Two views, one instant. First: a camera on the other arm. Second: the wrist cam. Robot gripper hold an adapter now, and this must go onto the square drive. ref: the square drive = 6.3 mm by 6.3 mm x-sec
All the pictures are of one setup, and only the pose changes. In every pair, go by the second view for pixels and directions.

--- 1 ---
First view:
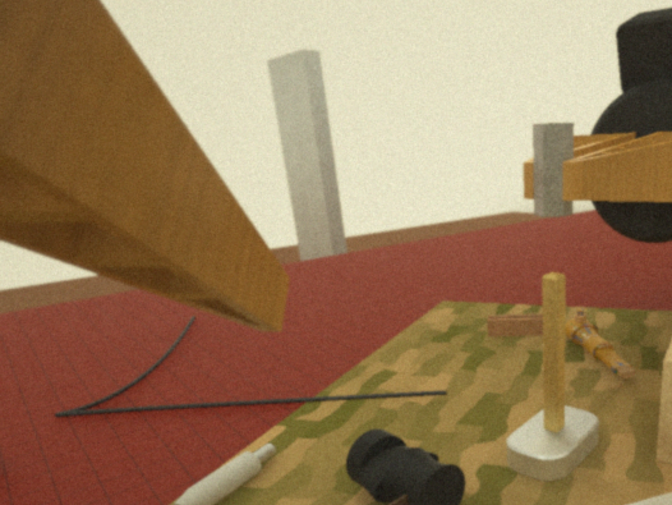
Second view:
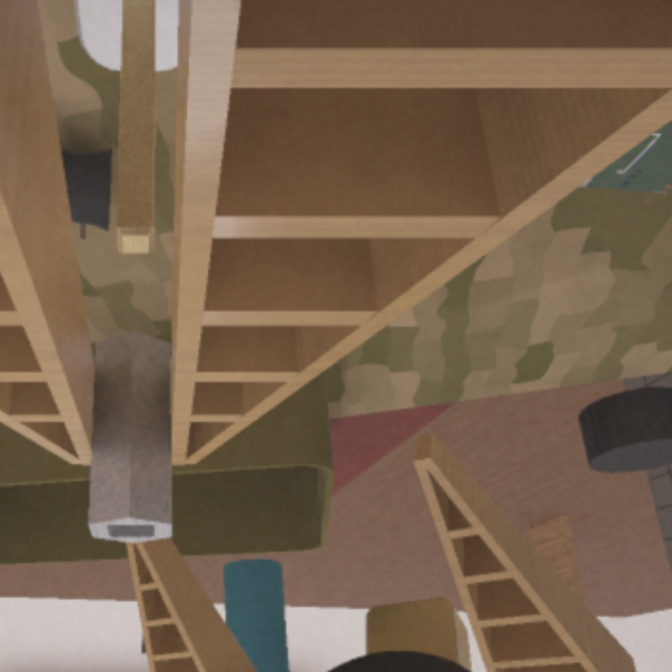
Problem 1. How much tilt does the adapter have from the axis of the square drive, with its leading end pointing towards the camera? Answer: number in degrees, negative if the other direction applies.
0.0

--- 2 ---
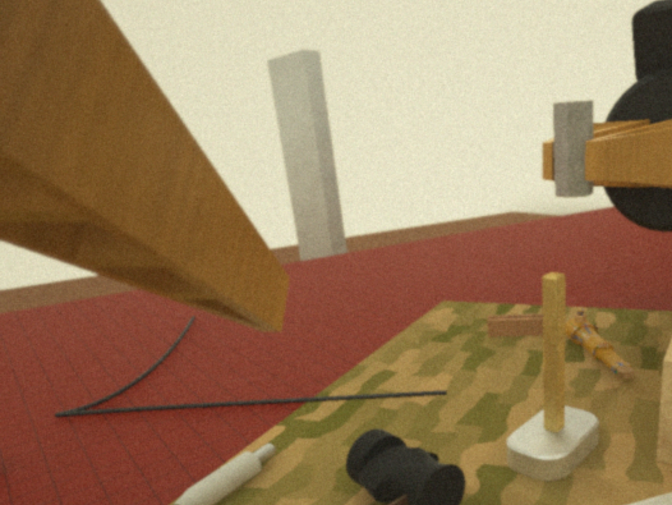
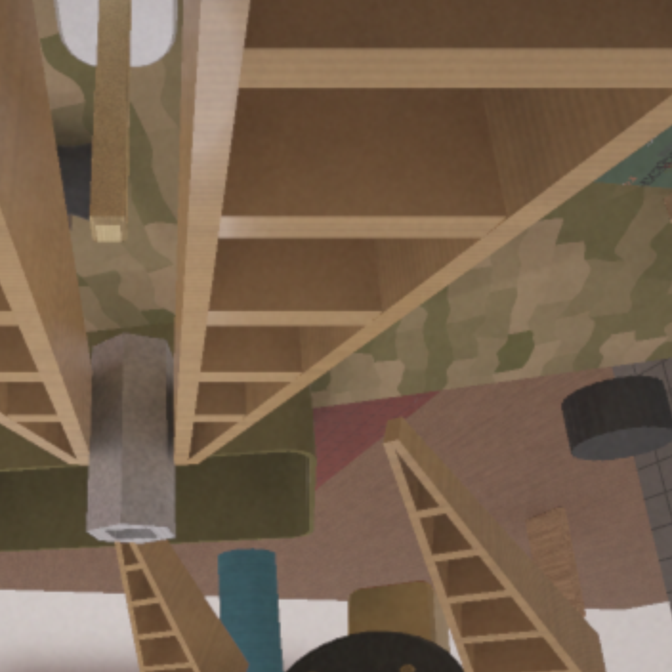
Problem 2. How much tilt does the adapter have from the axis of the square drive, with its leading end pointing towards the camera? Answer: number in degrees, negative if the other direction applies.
2.6

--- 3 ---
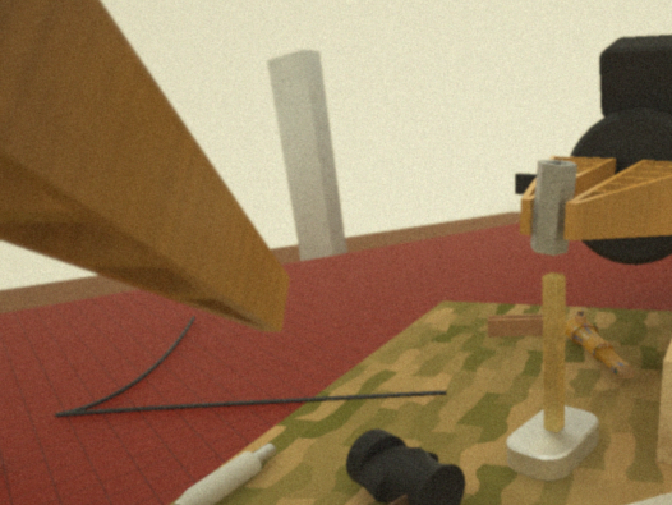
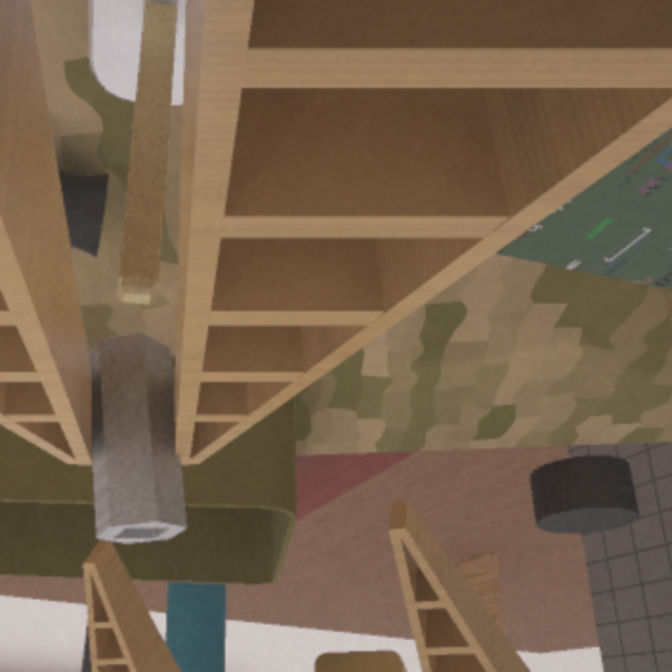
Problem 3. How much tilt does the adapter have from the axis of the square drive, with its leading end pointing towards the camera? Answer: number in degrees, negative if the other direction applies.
2.4

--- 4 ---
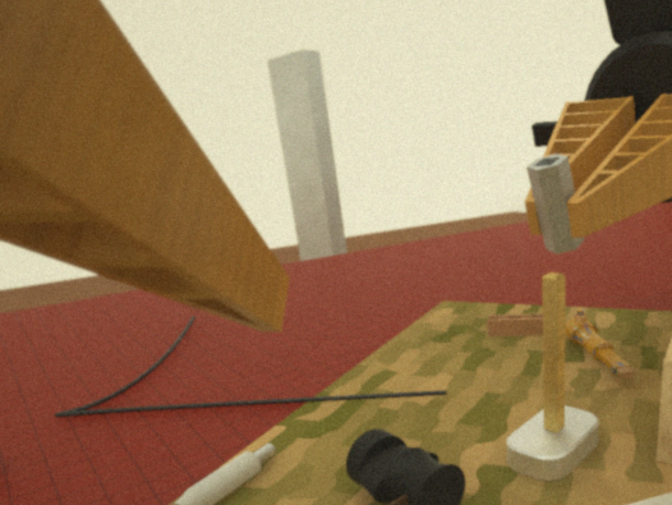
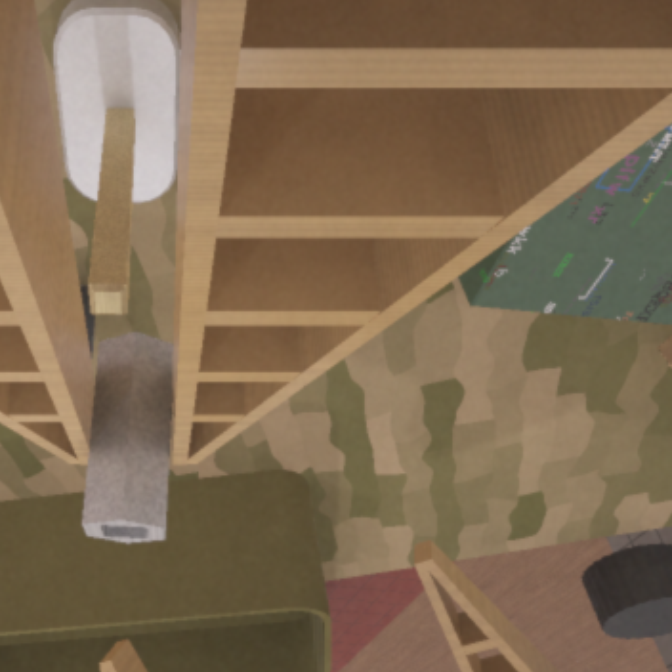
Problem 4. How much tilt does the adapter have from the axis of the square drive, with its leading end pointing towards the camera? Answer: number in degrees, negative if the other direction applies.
18.9

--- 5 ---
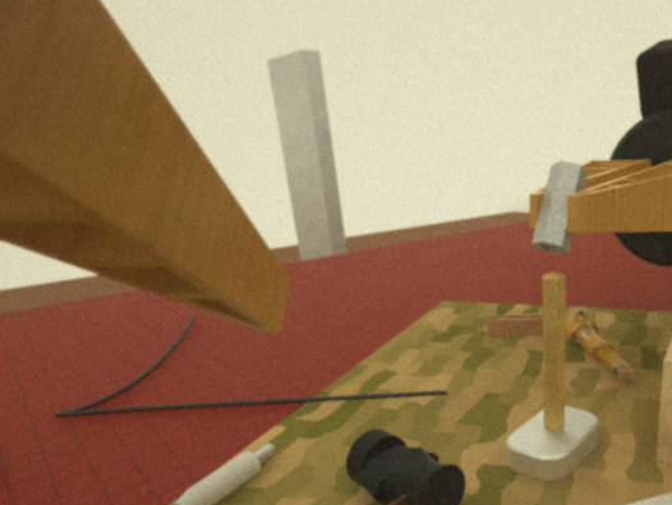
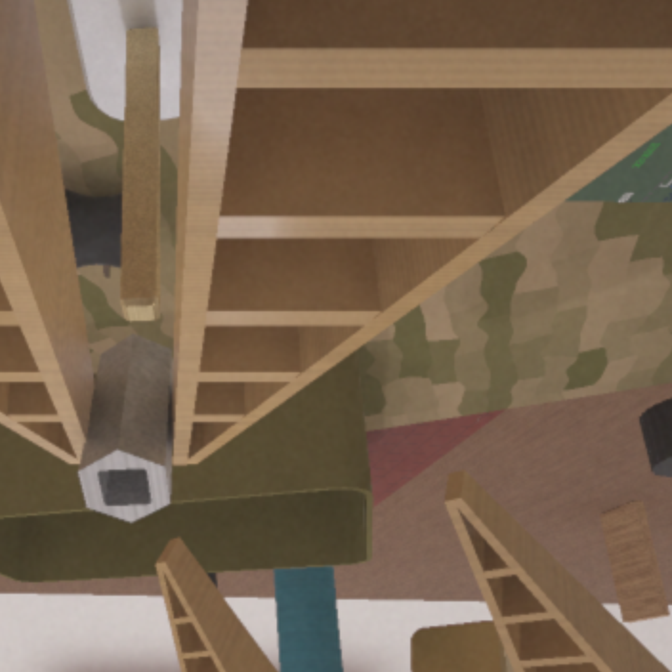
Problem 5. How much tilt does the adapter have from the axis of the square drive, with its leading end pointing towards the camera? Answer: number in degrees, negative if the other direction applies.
-28.2

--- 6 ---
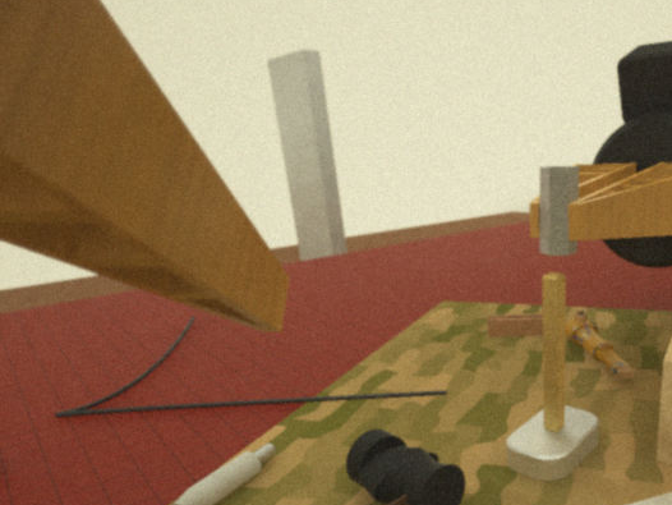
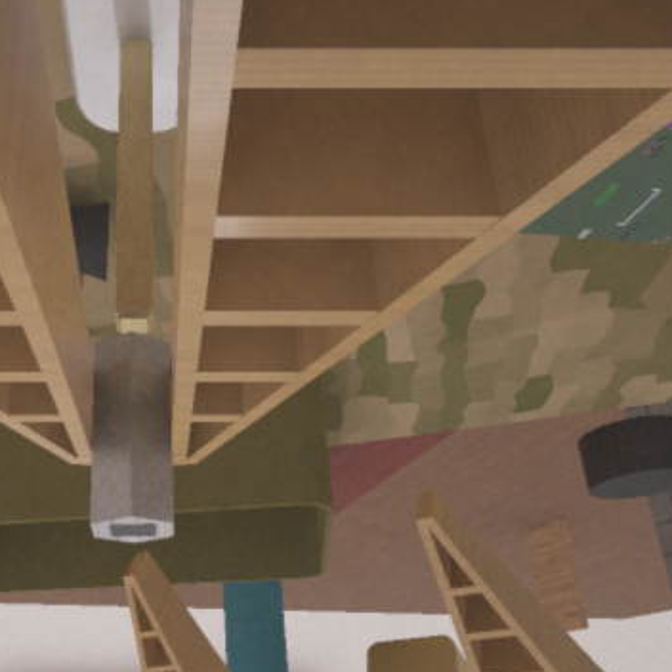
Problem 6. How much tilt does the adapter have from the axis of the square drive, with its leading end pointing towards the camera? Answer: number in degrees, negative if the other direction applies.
-0.3
